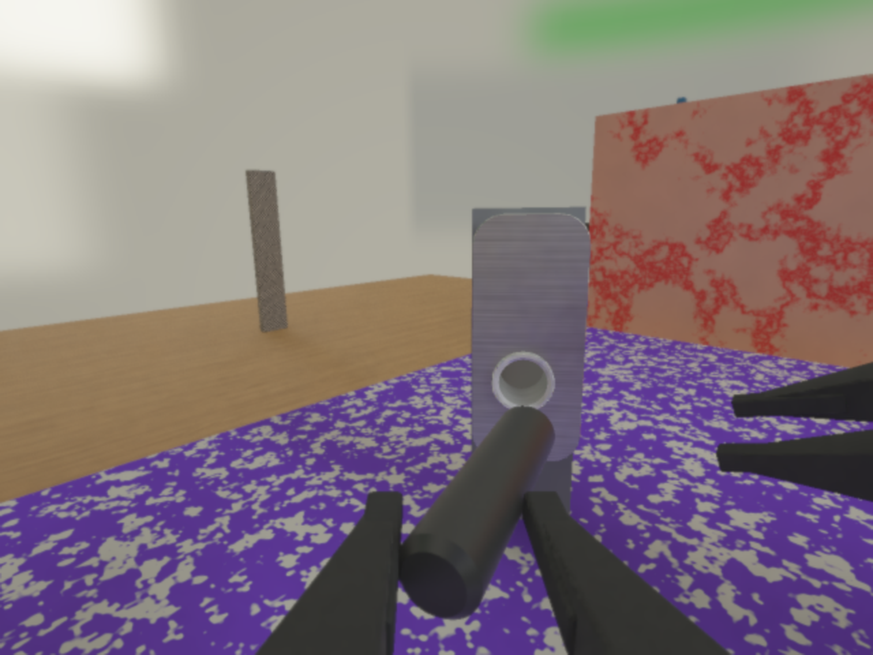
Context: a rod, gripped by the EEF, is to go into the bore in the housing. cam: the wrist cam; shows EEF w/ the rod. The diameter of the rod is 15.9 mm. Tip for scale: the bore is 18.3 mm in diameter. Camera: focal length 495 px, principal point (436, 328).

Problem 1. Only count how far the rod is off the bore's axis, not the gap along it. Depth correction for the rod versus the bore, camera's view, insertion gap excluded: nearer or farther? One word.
farther

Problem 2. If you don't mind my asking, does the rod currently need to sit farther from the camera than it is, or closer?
farther

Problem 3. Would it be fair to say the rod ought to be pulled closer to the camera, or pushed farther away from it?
pushed

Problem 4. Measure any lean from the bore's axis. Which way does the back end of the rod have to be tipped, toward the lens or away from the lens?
Away from the lens

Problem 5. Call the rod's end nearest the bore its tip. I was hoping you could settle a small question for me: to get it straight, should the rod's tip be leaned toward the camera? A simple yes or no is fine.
Yes

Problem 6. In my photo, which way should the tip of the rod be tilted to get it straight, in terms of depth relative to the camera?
Toward the camera

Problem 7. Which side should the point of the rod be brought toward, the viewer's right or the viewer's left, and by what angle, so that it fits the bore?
The viewer's left, 15.7°

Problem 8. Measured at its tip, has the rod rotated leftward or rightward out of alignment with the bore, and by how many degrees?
Rightward, 15.7°

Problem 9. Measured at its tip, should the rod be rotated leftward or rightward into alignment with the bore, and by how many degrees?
Leftward, 15.7°
